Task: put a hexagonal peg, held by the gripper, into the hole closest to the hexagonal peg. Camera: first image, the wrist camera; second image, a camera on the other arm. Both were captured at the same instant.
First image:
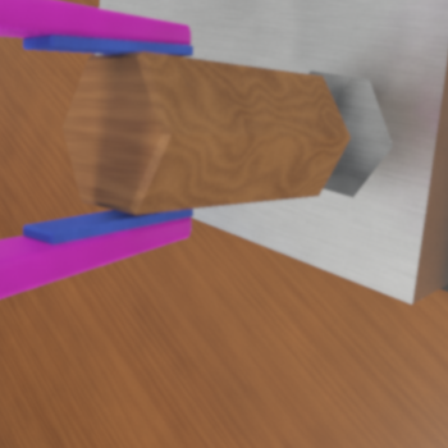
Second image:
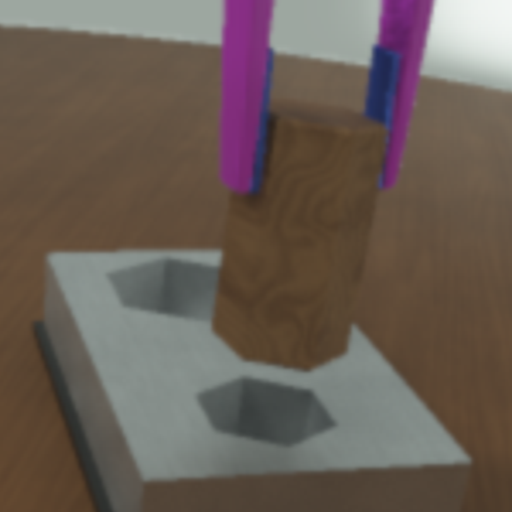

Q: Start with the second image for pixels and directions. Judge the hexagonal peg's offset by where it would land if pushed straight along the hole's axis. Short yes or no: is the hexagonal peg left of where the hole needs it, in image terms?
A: No
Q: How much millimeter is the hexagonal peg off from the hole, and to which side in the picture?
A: 1.0 mm to the right
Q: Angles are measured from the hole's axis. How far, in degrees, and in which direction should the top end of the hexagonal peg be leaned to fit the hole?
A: 2° to the left
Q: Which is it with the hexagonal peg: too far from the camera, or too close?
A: Too close to the camera, 0.8 mm.
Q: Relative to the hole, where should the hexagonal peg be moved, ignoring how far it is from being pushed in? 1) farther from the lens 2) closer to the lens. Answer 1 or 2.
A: 1
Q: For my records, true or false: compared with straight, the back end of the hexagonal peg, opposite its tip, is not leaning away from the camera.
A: False
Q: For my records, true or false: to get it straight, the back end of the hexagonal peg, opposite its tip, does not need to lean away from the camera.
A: True
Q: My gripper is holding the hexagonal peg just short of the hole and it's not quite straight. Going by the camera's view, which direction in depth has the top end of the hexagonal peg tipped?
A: Away from the camera
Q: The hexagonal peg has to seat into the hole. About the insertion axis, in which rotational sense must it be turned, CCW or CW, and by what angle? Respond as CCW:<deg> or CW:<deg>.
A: CW:8
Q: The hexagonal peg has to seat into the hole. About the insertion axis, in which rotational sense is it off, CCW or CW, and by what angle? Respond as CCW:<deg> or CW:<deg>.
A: CCW:8
